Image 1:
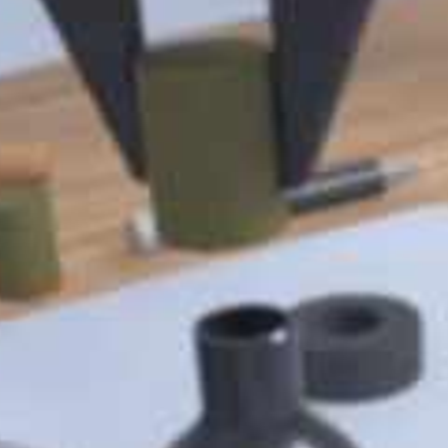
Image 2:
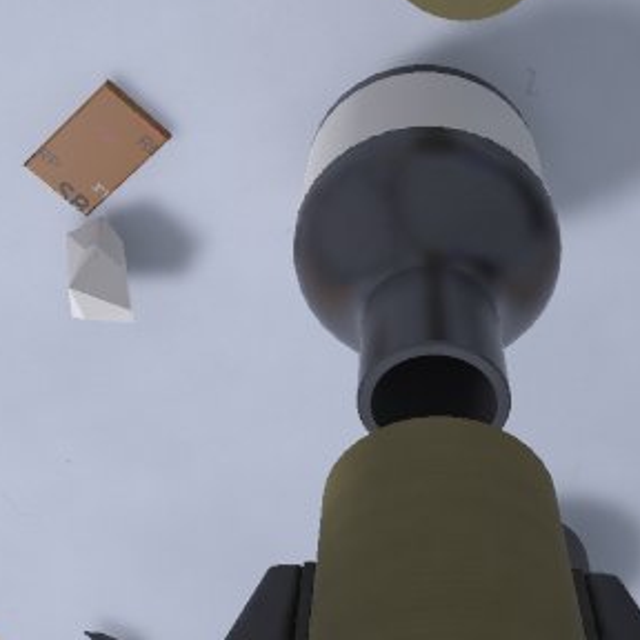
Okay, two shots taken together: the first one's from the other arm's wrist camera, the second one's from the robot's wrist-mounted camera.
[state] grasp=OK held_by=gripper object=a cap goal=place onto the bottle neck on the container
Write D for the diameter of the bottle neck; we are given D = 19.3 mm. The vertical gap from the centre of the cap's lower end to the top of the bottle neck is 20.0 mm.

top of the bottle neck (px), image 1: (243, 322)
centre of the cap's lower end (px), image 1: (221, 229)
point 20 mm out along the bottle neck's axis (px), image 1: (233, 218)
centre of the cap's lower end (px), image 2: (438, 503)
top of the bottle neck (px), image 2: (433, 405)
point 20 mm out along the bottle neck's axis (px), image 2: (440, 544)
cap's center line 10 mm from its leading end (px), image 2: (443, 595)
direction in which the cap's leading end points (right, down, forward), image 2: [0.03, -0.41, 0.91]
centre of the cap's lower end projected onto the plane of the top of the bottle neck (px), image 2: (432, 368)
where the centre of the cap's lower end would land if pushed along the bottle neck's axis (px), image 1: (232, 335)
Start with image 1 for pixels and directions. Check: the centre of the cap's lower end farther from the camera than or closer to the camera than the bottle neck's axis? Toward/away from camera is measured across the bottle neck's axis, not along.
closer
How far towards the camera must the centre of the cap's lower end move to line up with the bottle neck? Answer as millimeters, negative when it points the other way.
-5.4
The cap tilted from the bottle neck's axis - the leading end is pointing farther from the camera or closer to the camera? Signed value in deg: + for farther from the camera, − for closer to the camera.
0
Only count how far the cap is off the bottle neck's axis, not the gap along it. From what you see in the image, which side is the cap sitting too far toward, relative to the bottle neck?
The left
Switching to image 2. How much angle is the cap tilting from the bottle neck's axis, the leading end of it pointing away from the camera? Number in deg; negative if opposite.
0
